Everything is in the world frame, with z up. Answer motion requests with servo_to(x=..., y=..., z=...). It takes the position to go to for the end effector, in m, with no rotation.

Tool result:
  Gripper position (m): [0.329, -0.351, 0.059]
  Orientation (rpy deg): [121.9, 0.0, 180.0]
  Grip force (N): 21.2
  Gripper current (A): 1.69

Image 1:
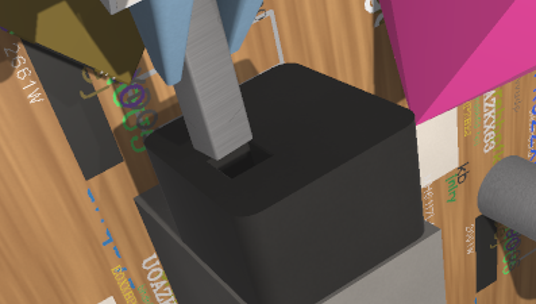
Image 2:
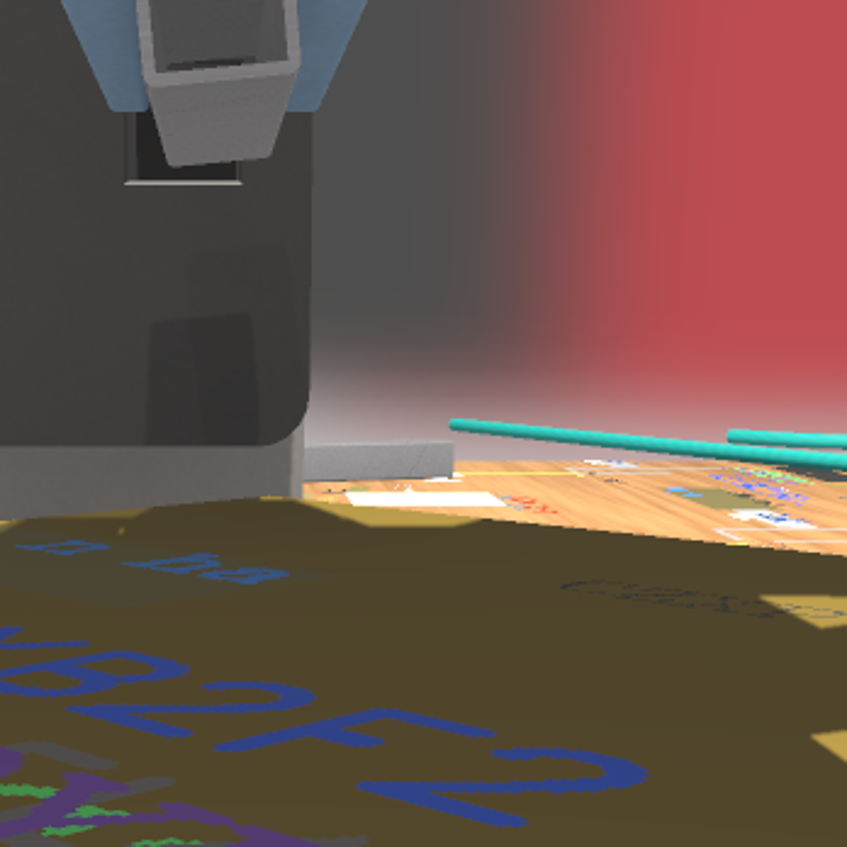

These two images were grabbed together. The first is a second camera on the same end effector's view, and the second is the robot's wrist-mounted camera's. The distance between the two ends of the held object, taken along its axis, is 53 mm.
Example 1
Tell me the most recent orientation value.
[121.9, 0.0, 180.0]
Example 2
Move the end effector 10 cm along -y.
servo_to(x=0.329, y=-0.451, z=0.059)
